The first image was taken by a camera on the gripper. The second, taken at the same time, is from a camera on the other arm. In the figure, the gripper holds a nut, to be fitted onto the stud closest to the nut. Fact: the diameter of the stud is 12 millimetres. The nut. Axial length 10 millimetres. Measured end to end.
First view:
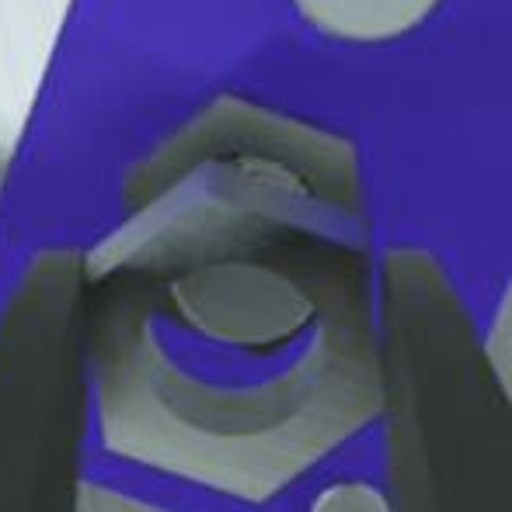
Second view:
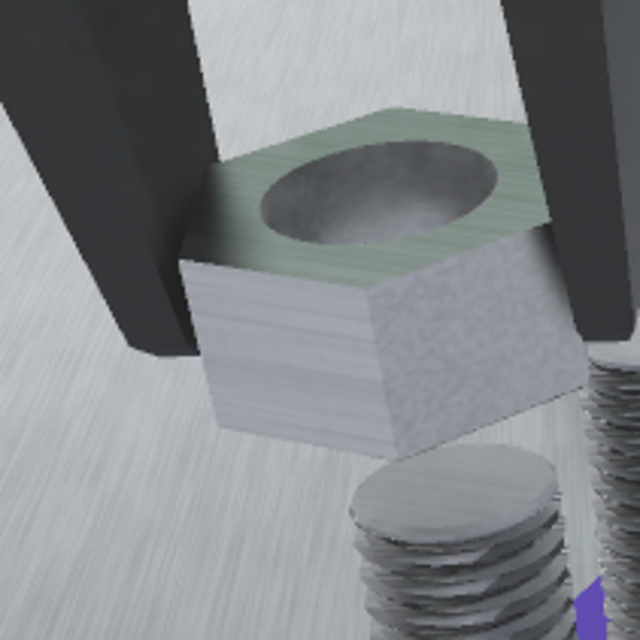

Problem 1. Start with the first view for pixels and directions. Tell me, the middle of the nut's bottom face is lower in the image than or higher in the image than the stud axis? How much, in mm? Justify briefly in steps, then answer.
Leading end at (233, 307), stud at (247, 268)
Gap along the axis ≈ 8.4 mm
Pushed straight on, it lands at (233, 287)
Its miss has a component of 19.6 px down in the image
Scale that way ≈ 13.21 px/mm
Offset = 19.6 / 13.21 = 1.5 mm
So: lower, 1.5 mm
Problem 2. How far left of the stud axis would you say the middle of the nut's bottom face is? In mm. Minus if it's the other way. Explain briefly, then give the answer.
Leading end at (233, 307), stud at (247, 268)
Gap along the axis ≈ 8.4 mm
Pushed straight on, it lands at (233, 287)
Its miss has a component of 13.8 px left
Scale that way ≈ 13.47 px/mm
Offset = 13.8 / 13.47 = 1.0 mm
So: 1.0
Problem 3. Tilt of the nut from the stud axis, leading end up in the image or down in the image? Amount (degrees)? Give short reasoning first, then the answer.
Leading end at (233, 307)
10 mm back along its center line: (233, 349)
If it were straight, that would be at (233, 332)
The difference has a component of 17.5 px down in the image
At about 14.49 px/mm, that's 17.5 / 14.49 = 1.2 mm
Its tail end leans asin(1.2 / 10) = 7° that way, so its leading end points up in the image
So: up, 7°
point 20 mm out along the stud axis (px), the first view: (248, 315)
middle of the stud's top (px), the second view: (454, 484)
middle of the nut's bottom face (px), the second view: (410, 358)
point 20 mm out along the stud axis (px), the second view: (407, 147)
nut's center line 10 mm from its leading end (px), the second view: (380, 194)
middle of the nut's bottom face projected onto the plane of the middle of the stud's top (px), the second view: (430, 496)
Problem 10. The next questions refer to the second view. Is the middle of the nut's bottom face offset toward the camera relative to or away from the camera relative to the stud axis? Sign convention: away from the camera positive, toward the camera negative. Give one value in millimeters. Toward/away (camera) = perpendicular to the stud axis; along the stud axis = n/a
-1.1
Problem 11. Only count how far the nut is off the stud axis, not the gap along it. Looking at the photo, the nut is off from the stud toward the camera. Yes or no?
Yes
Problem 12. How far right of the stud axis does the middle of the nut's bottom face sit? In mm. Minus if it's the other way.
-1.4
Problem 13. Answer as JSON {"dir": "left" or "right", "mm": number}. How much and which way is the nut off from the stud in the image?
{"dir": "left", "mm": 1.4}
